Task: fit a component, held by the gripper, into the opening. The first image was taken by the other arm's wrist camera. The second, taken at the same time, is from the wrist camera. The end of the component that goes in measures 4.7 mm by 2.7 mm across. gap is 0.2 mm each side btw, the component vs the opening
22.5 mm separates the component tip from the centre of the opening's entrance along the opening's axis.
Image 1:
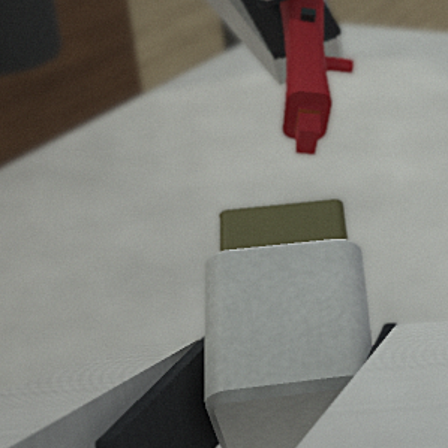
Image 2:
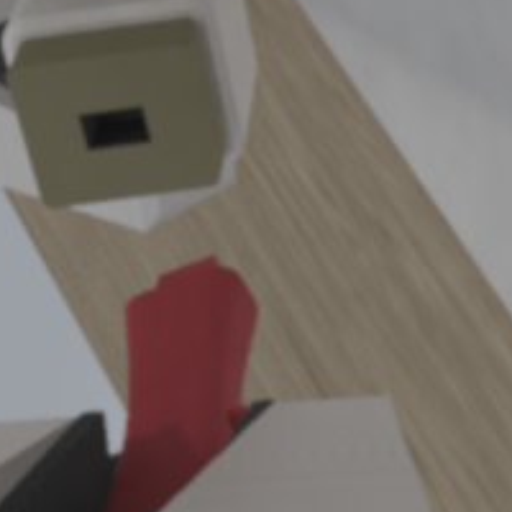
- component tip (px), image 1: (307, 143)
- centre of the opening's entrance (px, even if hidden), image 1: (289, 245)
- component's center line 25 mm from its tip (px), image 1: (303, 19)
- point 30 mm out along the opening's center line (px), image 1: (278, 59)
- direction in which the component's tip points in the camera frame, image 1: [0.15, 0.77, -0.63]
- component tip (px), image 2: (194, 277)
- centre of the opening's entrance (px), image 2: (115, 128)
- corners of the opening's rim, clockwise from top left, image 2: (80, 116), (141, 108), (149, 140), (89, 149)
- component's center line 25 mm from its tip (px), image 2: (178, 484)
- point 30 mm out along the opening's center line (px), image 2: (58, 319)
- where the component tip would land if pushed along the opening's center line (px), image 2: (220, 140)
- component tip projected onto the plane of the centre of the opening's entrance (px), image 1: (317, 283)

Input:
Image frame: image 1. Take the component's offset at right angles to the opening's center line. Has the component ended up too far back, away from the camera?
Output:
Yes

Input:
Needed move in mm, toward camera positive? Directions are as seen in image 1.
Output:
8.2 mm

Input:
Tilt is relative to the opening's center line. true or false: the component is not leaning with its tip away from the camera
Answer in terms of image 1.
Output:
true

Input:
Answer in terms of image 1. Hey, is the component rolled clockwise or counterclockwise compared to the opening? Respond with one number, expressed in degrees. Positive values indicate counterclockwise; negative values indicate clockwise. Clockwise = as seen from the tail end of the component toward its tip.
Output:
13

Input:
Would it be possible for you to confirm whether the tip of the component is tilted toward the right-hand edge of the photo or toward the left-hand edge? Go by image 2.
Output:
It is tilted toward the left-hand edge.

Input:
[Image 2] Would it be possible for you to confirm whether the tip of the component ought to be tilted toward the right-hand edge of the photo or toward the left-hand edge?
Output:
It ought to be tilted toward the right-hand edge.
